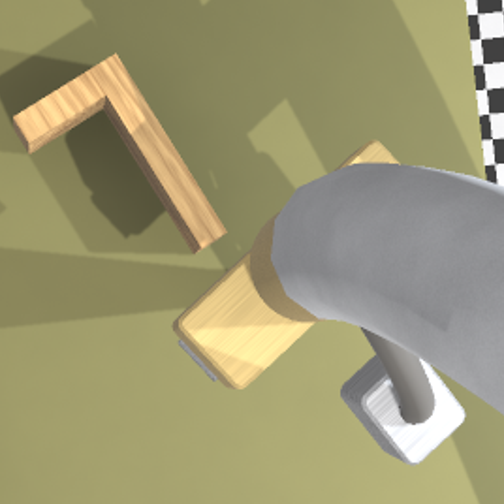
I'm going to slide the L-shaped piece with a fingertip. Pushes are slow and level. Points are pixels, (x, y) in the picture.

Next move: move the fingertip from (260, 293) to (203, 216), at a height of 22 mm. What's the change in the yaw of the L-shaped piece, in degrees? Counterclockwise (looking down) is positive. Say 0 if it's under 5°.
0
